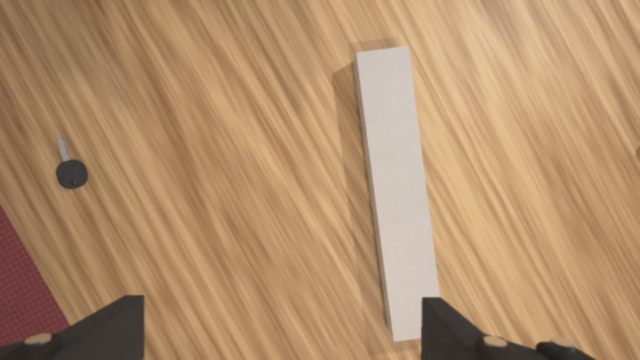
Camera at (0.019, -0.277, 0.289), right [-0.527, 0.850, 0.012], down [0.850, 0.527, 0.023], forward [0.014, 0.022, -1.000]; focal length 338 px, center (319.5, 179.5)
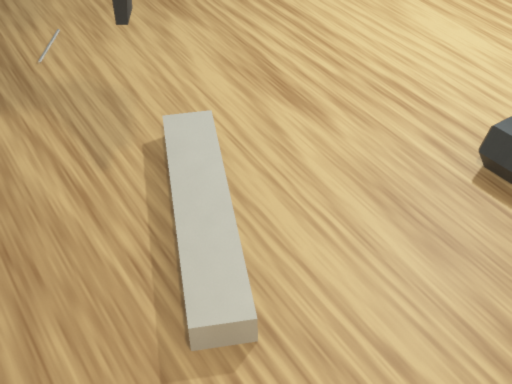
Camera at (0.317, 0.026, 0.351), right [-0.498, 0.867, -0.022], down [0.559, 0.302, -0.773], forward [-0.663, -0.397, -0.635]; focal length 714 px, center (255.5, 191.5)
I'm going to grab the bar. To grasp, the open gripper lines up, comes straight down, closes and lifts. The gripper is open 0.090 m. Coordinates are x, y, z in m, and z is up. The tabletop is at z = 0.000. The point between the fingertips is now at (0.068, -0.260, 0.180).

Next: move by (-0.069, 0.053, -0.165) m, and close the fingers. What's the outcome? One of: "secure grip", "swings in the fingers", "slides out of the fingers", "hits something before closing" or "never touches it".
secure grip

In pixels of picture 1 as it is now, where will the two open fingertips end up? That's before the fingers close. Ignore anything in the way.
(348, 195) and (458, 196)

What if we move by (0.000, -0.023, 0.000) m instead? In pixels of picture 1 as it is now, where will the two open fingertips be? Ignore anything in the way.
(82, 289) and (360, 291)

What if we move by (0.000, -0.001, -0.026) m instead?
(175, 296) and (399, 297)

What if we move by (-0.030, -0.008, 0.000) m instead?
(170, 235) and (448, 238)

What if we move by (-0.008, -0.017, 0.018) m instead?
(71, 299) and (404, 301)
